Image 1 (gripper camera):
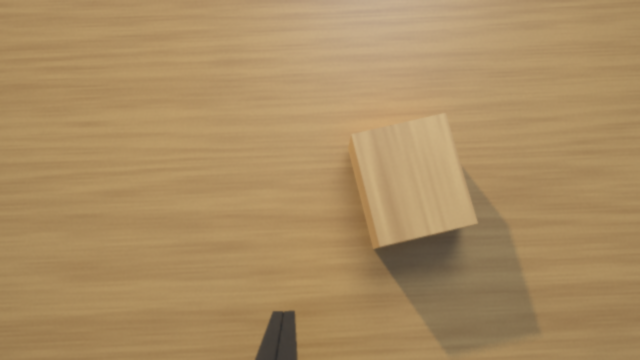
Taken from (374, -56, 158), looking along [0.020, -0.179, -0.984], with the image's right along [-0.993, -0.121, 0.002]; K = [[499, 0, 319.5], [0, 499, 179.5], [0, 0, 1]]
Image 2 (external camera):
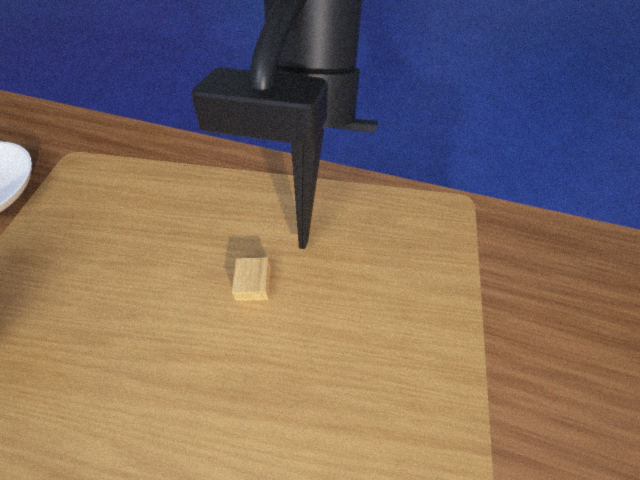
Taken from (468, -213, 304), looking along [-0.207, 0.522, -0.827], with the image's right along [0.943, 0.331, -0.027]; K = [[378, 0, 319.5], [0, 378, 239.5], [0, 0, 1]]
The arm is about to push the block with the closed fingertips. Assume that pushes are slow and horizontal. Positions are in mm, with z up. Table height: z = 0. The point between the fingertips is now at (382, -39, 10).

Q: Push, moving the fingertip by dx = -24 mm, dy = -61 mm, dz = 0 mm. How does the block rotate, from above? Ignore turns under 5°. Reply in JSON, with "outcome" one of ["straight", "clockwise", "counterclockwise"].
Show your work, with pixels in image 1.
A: The push goes from (284, 326) to (387, 131).
In image 1, it goes mostly up.
The center of mass is at (408, 183).
The push's line passes left of the center of mass.
Pushing up, left of the center of mass, turns it clockwise.
Answer: {"outcome": "clockwise"}
